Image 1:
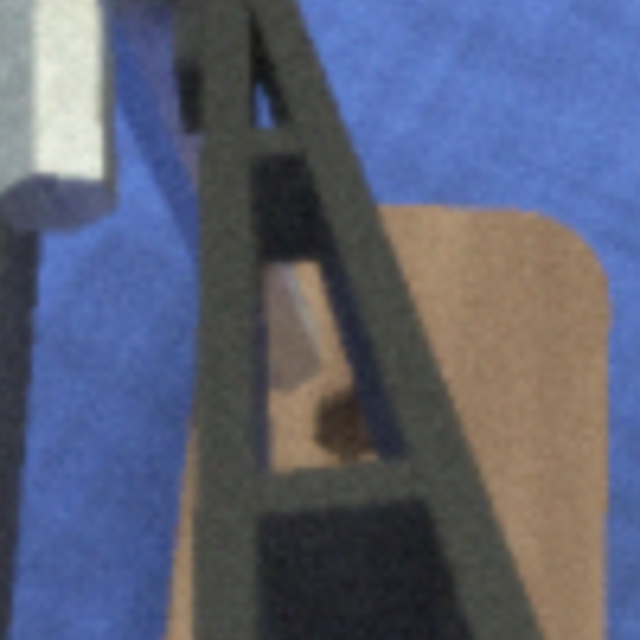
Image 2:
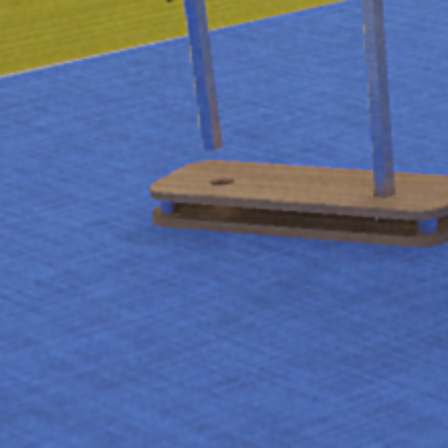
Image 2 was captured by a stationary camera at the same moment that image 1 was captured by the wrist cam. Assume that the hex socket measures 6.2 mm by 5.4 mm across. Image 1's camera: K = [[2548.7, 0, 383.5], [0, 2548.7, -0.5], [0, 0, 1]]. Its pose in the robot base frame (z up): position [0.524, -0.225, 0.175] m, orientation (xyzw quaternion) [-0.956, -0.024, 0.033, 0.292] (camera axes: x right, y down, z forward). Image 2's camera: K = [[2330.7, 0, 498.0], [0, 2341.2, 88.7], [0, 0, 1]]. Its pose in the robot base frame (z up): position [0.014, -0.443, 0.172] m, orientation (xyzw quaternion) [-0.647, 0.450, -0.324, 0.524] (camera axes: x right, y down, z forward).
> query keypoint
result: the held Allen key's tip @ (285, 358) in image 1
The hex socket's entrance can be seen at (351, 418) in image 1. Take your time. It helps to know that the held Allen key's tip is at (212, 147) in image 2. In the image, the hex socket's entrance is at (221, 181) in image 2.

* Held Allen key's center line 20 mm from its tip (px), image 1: (224, 218)
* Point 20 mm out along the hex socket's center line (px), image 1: (332, 286)
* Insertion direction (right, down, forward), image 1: [0.05, 0.56, 0.83]
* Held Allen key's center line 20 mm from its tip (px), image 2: (203, 72)
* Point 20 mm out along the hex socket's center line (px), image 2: (215, 105)
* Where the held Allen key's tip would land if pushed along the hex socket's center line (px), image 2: (215, 185)
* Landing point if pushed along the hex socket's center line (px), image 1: (297, 421)

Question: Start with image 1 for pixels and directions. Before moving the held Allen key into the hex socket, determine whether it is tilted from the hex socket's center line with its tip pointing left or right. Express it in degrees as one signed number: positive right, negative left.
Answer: 6

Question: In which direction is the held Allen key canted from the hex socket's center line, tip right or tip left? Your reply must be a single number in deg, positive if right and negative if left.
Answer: 6

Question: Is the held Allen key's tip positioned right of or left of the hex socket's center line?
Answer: Left

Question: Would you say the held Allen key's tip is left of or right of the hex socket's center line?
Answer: Left

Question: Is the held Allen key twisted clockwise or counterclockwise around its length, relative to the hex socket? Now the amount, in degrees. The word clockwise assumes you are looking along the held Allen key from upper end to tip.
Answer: 9° counterclockwise

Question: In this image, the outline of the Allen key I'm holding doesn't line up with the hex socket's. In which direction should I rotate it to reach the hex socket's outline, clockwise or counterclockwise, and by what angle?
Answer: Clockwise, 9°.
